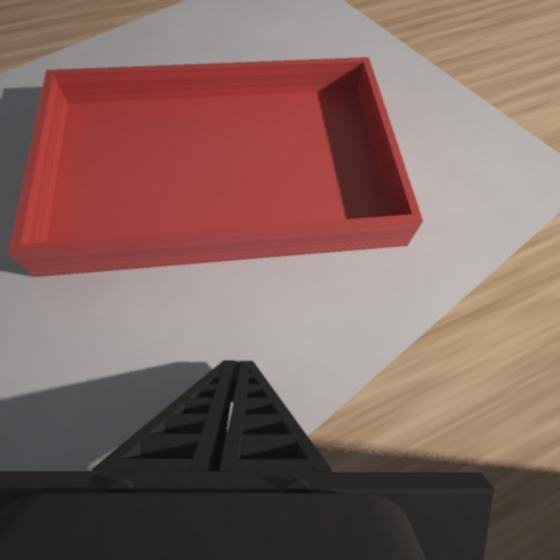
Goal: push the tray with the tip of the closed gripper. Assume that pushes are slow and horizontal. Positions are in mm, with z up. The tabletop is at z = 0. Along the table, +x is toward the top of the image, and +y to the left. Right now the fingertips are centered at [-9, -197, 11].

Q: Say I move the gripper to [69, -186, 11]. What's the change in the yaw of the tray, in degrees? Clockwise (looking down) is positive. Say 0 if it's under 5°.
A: 0

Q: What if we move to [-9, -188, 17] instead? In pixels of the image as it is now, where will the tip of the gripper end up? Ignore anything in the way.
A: [213, 366]

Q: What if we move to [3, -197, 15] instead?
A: [237, 338]

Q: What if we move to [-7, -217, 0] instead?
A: [286, 373]

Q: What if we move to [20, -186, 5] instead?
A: [216, 308]
